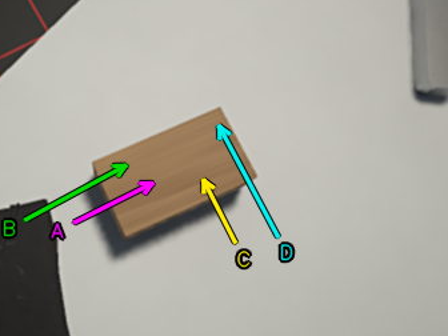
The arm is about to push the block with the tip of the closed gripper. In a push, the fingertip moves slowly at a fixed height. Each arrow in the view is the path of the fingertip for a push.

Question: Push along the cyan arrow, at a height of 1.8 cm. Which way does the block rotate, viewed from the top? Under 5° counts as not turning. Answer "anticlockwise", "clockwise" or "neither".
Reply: anticlockwise
